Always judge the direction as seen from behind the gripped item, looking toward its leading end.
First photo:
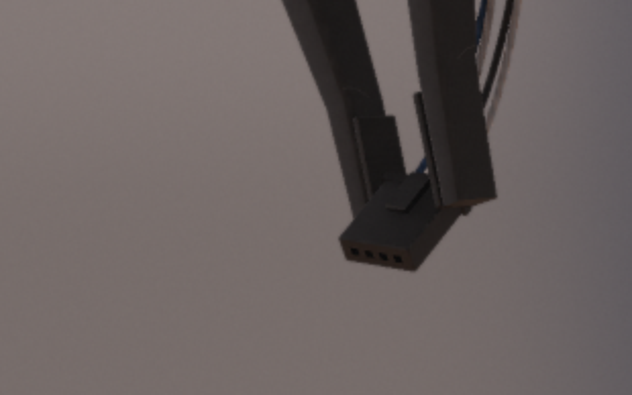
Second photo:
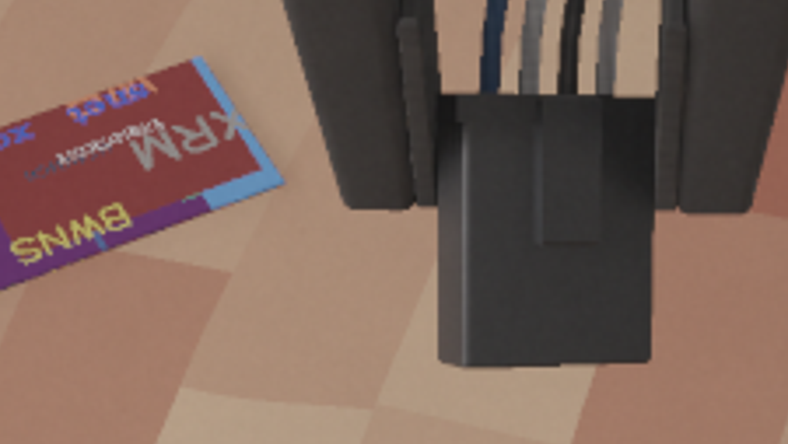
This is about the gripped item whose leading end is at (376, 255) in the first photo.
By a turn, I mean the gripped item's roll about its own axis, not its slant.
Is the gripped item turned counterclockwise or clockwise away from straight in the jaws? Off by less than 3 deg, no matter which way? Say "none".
Counterclockwise
